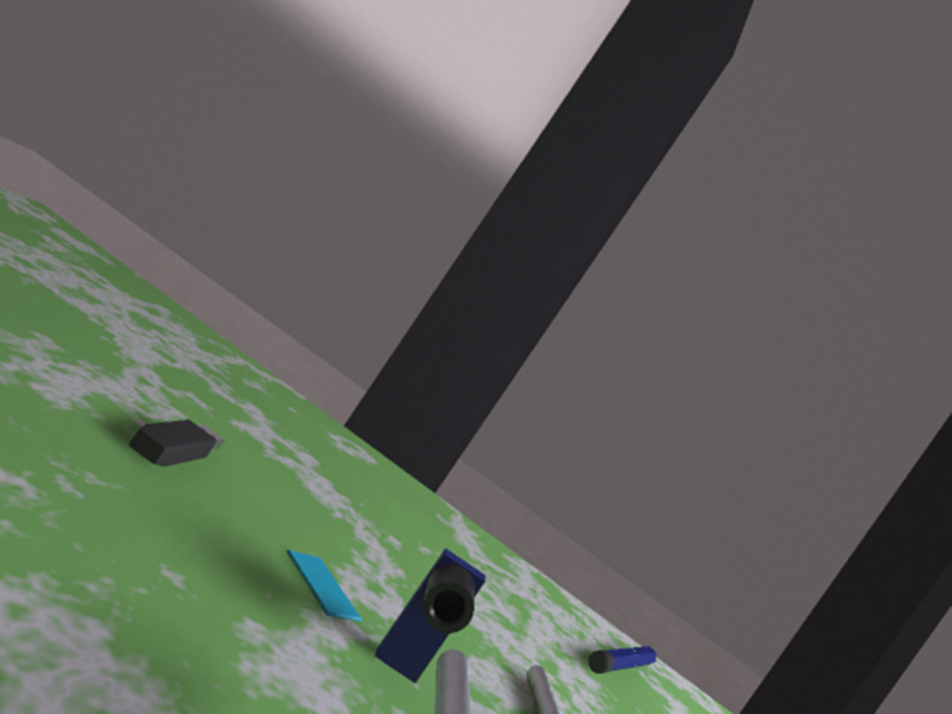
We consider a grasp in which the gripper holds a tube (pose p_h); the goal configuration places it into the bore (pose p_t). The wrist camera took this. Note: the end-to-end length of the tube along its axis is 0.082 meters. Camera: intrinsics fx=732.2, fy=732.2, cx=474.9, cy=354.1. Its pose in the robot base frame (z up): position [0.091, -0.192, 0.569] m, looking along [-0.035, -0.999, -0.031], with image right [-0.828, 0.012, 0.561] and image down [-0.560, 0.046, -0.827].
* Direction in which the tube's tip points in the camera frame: [-0.03, -0.05, 1.00]
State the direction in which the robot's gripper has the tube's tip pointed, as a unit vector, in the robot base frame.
[0.02, -1.00, -0.01]
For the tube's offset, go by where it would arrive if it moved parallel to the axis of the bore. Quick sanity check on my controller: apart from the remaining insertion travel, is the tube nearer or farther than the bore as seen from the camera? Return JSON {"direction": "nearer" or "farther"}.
{"direction": "nearer"}
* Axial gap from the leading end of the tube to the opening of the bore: 40.7 mm
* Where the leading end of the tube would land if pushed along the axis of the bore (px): (458, 602)
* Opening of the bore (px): (448, 608)
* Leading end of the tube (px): (452, 665)
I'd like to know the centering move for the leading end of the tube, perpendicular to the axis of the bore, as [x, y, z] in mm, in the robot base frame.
[1.4, 0.0, -3.1]
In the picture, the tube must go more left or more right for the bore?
More left
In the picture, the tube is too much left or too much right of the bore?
Too much right
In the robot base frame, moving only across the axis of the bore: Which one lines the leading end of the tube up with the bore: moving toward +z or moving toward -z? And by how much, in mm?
3.1 mm -z
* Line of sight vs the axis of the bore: 21 degrees
